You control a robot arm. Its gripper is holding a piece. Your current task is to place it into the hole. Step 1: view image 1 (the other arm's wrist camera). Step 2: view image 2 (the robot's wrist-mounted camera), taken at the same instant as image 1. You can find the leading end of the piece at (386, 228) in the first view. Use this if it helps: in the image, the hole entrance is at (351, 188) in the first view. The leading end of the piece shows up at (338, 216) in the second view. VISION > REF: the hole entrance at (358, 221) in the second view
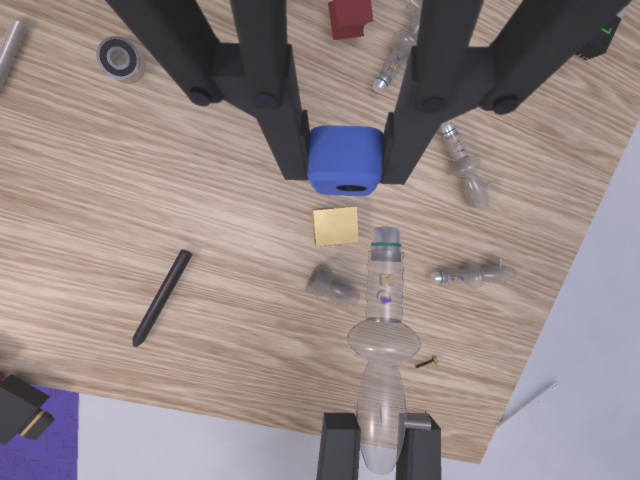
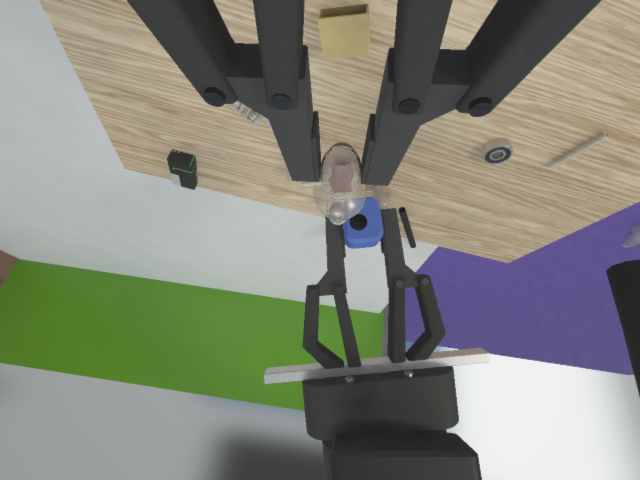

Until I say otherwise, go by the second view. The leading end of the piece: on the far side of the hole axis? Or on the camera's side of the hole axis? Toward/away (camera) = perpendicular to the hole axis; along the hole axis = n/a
Camera's side

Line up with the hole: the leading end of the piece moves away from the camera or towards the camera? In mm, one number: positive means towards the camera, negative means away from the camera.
-3

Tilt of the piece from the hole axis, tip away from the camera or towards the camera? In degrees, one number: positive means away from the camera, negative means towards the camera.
2.6
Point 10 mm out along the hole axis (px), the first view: (349, 218)
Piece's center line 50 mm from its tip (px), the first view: (381, 387)
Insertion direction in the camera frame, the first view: [0.06, -1.00, 0.05]
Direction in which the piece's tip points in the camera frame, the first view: [0.05, -0.99, 0.09]
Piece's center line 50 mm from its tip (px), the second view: (340, 181)
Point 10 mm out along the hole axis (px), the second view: (359, 216)
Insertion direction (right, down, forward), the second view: [0.03, 0.26, 0.97]
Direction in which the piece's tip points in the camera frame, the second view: [0.04, 0.21, 0.98]
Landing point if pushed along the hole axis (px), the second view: (337, 223)
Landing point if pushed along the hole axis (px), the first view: (388, 190)

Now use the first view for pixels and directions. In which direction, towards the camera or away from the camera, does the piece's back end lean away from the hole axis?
Towards

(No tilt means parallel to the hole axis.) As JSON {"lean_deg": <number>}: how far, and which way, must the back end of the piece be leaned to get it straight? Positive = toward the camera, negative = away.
{"lean_deg": -2.5}
